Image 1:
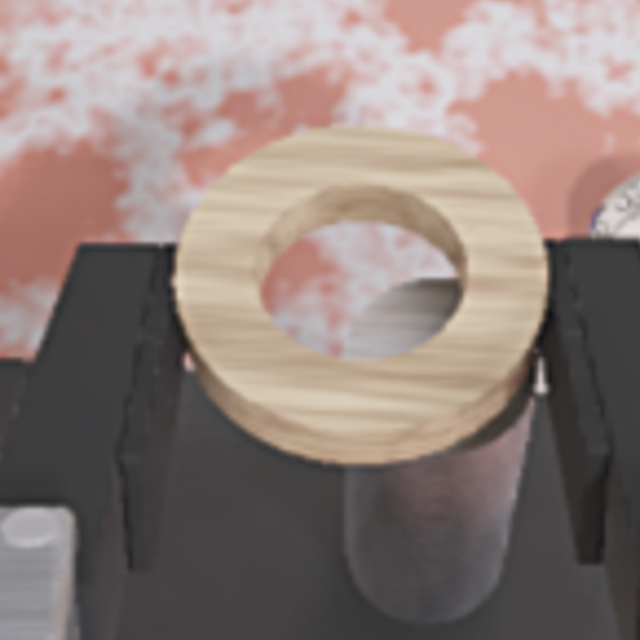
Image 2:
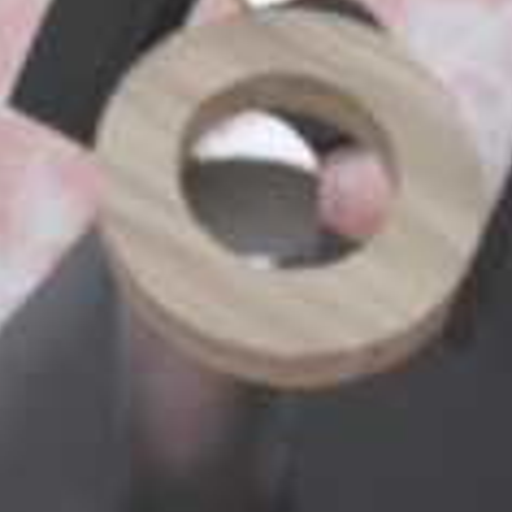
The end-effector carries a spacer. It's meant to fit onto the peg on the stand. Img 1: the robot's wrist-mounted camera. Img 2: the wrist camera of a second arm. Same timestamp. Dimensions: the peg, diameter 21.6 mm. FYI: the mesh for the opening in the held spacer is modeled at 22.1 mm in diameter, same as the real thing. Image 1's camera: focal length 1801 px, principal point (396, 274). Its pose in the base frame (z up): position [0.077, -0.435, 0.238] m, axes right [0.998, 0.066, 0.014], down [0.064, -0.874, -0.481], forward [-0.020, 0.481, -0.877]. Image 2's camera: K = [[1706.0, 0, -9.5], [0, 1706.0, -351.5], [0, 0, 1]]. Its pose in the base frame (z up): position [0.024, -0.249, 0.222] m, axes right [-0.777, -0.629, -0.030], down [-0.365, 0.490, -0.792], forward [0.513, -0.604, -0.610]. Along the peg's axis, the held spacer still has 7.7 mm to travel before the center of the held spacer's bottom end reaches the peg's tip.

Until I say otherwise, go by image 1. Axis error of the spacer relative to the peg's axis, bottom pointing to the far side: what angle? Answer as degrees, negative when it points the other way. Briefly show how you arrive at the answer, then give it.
Bottom at (361, 305)
10 mm back along its center line: (361, 251)
If it were straight, that would be at (361, 259)
The difference has a component of 8.6 px to the far side
At about 8.58 px/mm, that's 8.6 / 8.58 = 1.0 mm
Its top leans asin(1.0 / 10) = 6° that way, so its bottom points to the near side
Answer: -6

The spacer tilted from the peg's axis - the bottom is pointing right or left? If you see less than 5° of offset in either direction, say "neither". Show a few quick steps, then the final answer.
Bottom at (361, 305)
10 mm back along its center line: (361, 251)
If it were straight, that would be at (361, 259)
The difference has a component of 0.3 px right
At about 9.84 px/mm, that's 0.3 / 9.84 = 0.0 mm
Its top leans asin(0.0 / 10) = 0° that way
Answer: neither

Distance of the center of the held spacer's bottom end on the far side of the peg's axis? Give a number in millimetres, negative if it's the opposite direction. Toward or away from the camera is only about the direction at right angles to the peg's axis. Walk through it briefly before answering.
Image 1: bottom at (361, 305), peg at (440, 363)
Image 2: bottom at (284, 202), peg at (221, 185)
Let g be the gap along the axis, d the offset away from image 1's camera, and s the offset to the right in image 1
s ≈ -8.7 mm
In image 1 it looks 5.5 mm out along the axis: 0.44 g + 0.9 d + 0.05 s = 5.5
In image 2 it looks -0.8 mm out along the axis: 0.58 g - 0.73 d + 0.37 s = -0.8
Solving: g = 7.7 mm, d = 2.8 mm
Answer: 2.8
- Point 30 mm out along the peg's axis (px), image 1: (451, 224)
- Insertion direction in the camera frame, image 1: [-0.01, 0.48, 0.88]
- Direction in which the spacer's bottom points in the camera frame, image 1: [-0.02, 0.57, 0.82]
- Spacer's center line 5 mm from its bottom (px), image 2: (286, 176)
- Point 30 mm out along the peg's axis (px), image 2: (237, 2)
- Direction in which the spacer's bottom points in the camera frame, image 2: [0.09, 0.74, 0.67]
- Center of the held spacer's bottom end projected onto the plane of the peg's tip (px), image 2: (279, 245)
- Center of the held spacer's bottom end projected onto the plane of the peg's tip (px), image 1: (361, 338)
